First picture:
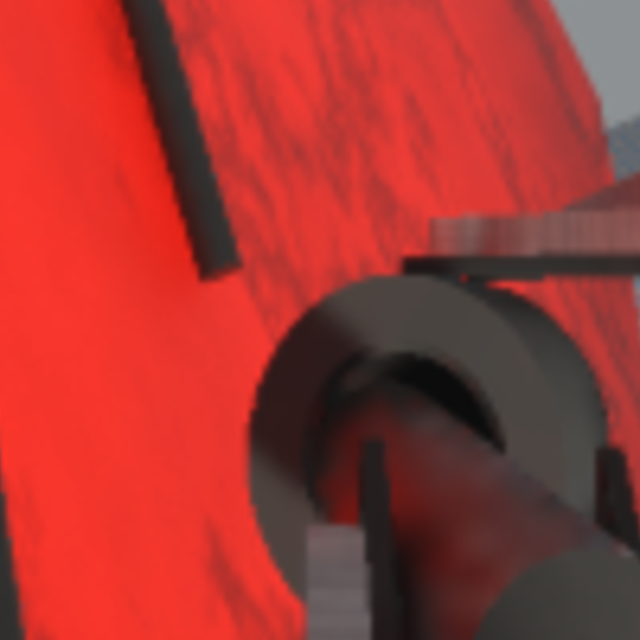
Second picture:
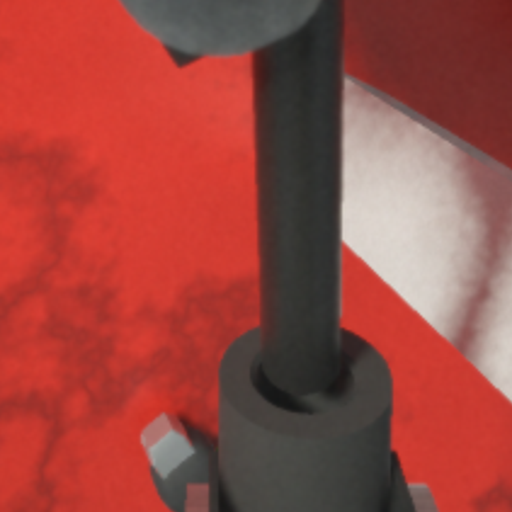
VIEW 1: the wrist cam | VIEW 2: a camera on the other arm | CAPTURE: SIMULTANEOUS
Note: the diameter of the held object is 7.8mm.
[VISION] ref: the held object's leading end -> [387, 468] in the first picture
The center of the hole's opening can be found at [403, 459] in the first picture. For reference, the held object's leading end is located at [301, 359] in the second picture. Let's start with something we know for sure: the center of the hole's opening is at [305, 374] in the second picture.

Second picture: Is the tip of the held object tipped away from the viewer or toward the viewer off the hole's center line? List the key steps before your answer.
If it were straight, the held object would be seen about 54° from end-on
It's seen about 39° from end-on
Its tail end leans 54 - 39 = 15° toward the viewer, so its tip points away from the viewer
=> Away
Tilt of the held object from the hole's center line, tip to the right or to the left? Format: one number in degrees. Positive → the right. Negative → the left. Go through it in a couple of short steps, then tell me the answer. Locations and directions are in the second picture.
Tip at [301, 359]
30 mm back along its center line: [298, 110]
If it were straight, that would be at [305, 68]
The difference has a component of 6.5 px to the left
At about 11.22 px/mm, that's 6.5 / 11.22 = 0.6 mm
Its tail end leans asin(0.6 / 30) = 1° that way, so its tip points to the right
=> 1
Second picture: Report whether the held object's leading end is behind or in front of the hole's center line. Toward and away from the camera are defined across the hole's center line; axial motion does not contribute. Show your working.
Tip at [301, 359], hole at [305, 374]
Gap along the axis ≈ 1.1 mm
Pushed straight in, it lands at [300, 369]
Its miss has a component of 4.7 px away from the viewer
Scale that way ≈ 6.95 px/mm
Offset = 4.7 / 6.95 = 0.7 mm
=> Behind
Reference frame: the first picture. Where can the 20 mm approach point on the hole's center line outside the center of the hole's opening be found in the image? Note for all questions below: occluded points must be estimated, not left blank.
[335, 478]
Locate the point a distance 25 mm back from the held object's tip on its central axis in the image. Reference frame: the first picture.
[435, 525]
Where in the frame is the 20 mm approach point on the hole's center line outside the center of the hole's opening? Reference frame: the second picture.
[308, 182]
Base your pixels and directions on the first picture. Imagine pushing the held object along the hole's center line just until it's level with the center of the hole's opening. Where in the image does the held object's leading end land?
[390, 467]
